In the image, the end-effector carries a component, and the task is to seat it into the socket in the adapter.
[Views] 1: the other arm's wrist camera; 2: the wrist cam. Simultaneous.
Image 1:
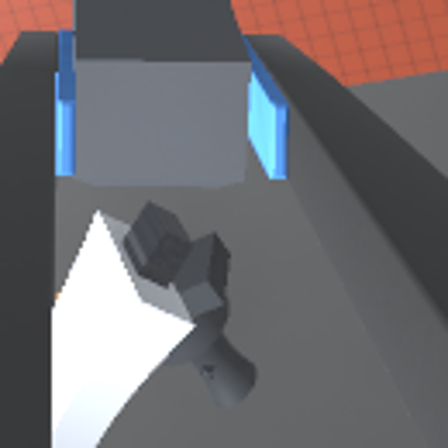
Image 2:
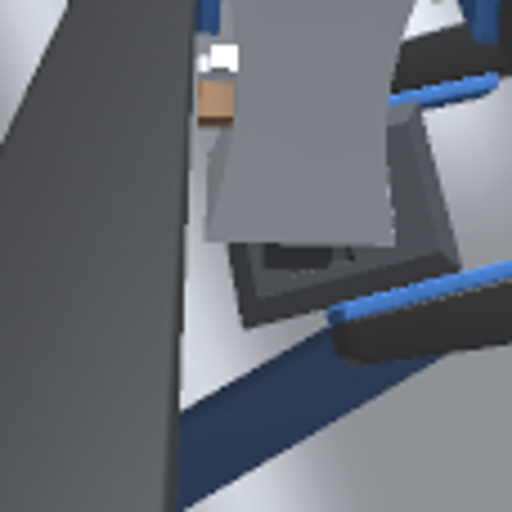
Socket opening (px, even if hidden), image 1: [171, 120]
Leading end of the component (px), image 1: [171, 222]
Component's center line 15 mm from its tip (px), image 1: [107, 321]
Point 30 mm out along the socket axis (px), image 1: [161, 335]
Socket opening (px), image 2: [316, 242]
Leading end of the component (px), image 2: [295, 249]
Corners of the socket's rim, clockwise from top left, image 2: [281, 226], [342, 210], [353, 259], [291, 275]
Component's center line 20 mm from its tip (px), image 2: [307, 107]
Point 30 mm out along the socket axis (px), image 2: [329, 220]
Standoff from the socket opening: 16.2 mm
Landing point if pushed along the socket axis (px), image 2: [291, 258]
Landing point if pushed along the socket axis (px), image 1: [176, 106]

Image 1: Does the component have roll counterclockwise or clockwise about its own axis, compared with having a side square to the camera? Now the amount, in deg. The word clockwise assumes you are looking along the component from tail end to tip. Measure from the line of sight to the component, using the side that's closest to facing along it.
35 degrees clockwise

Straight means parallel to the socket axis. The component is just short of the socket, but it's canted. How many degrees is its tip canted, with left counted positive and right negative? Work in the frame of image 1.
-30°

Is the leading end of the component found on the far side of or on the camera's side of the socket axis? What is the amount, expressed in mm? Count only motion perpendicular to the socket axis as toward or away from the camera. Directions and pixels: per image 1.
3.2 mm to the far side

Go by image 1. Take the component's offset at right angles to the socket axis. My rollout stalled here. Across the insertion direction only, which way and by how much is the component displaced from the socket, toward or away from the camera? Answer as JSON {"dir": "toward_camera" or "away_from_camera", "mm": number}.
{"dir": "away_from_camera", "mm": 3.2}

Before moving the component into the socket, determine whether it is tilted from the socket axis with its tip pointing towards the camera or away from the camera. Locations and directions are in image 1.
Away

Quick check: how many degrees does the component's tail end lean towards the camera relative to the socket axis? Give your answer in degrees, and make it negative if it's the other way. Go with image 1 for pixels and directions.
+15

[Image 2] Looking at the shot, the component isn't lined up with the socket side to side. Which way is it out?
Left

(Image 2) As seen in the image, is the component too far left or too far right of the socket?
Too far left

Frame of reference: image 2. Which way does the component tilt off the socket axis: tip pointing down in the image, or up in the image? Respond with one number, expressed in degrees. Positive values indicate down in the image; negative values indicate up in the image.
+33

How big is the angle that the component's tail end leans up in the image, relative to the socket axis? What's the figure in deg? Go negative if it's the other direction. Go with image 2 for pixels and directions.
+33
